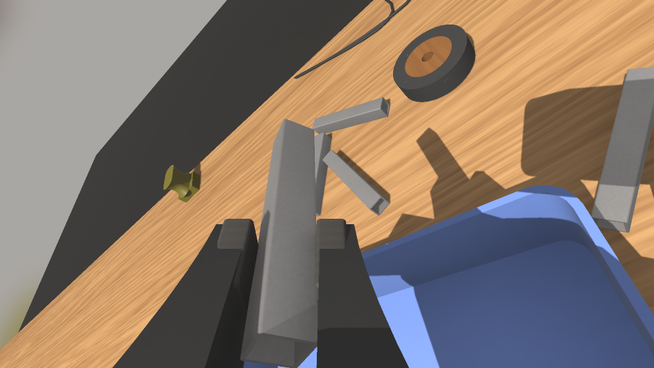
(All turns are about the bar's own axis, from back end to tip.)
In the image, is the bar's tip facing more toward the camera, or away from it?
Away

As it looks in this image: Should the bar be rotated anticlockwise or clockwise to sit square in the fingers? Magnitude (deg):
Anticlockwise, 25 degrees
